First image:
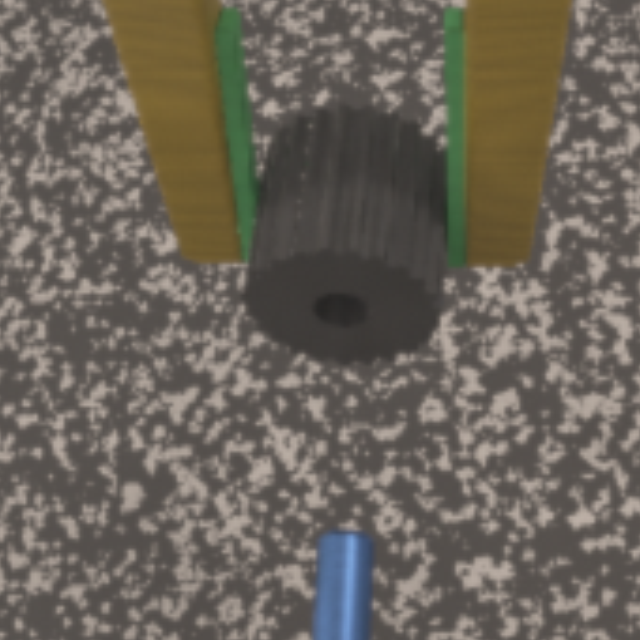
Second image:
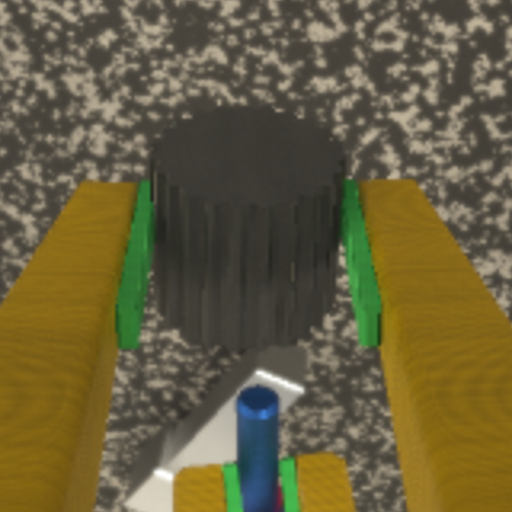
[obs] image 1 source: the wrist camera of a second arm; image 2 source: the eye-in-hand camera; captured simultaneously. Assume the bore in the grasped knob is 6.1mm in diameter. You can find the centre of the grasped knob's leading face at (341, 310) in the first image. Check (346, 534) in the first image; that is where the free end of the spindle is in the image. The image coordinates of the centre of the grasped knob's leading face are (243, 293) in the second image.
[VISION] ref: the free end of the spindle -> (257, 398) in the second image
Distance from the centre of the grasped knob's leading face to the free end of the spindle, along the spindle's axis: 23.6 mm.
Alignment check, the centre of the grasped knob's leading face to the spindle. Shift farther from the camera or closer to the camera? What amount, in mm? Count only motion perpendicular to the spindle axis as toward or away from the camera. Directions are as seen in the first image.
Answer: 1.4 mm farther
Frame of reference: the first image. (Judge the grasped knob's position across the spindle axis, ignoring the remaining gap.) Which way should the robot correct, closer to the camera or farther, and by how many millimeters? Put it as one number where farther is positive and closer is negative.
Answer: +1.4 mm
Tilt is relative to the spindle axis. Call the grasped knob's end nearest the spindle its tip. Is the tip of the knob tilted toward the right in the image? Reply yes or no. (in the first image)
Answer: no
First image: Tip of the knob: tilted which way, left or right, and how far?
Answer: 3° to the left
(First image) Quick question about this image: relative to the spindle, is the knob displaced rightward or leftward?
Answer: It's displaced leftward.
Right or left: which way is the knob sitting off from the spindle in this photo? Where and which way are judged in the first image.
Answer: left
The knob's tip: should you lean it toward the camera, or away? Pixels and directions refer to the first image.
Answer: away
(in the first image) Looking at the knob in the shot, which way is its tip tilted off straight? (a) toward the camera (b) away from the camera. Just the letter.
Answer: a
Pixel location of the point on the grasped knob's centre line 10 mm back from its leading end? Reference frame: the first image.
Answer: (350, 234)
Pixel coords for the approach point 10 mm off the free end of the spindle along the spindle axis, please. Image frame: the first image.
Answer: (351, 439)
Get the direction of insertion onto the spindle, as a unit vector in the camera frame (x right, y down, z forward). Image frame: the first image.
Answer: [-0.05, 0.92, -0.38]
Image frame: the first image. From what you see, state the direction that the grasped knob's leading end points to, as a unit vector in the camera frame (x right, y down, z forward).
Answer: [-0.10, 0.83, -0.55]
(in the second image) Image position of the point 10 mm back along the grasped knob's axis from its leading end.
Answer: (246, 224)
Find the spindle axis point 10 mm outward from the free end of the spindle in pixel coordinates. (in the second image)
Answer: (257, 352)
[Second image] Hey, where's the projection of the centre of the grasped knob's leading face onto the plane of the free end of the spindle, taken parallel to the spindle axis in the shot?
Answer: (245, 408)
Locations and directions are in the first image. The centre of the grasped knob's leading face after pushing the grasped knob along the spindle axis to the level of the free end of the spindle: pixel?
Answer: (329, 529)
